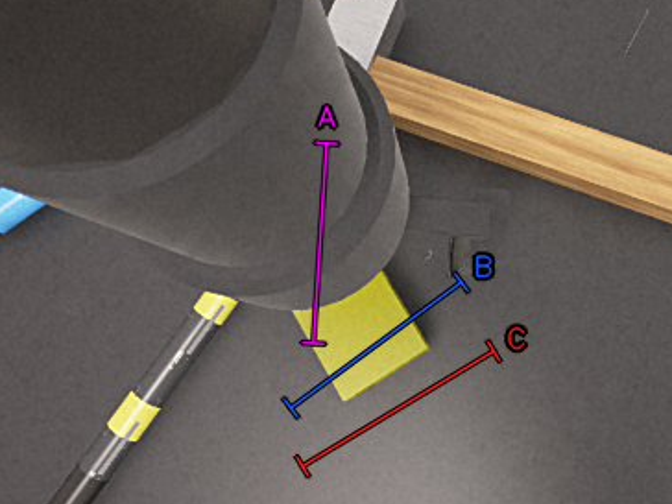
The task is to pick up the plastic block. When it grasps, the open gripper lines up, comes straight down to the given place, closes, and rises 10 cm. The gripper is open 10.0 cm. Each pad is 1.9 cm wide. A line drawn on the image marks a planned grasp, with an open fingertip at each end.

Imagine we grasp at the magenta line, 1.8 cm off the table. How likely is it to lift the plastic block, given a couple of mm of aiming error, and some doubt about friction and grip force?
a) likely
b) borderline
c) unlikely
c
